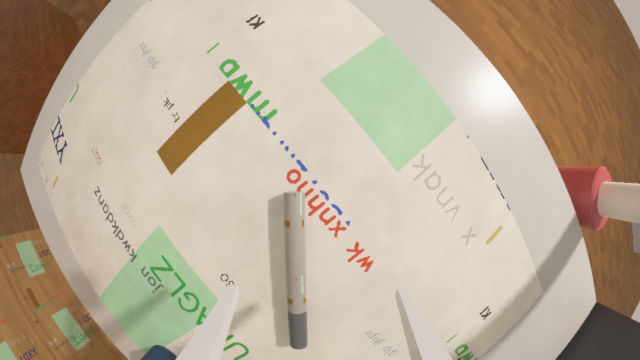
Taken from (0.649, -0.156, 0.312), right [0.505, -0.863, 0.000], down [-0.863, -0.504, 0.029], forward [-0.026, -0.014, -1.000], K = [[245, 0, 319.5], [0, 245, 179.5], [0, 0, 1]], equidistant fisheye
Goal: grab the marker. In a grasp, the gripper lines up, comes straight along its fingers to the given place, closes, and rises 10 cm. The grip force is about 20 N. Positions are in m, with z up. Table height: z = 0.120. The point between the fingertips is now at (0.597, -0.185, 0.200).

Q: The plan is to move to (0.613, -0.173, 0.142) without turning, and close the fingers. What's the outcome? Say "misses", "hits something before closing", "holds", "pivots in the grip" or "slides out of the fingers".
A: misses

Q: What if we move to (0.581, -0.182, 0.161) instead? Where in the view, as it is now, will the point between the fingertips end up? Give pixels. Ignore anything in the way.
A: (302, 281)

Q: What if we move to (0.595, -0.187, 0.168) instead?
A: (318, 273)

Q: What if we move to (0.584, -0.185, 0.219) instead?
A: (302, 333)

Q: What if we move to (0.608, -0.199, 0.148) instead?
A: (343, 254)

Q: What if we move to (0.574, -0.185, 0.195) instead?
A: (296, 319)

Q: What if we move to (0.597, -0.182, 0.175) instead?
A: (312, 271)

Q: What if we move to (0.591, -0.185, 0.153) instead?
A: (314, 267)

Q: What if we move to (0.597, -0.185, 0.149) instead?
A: (318, 259)
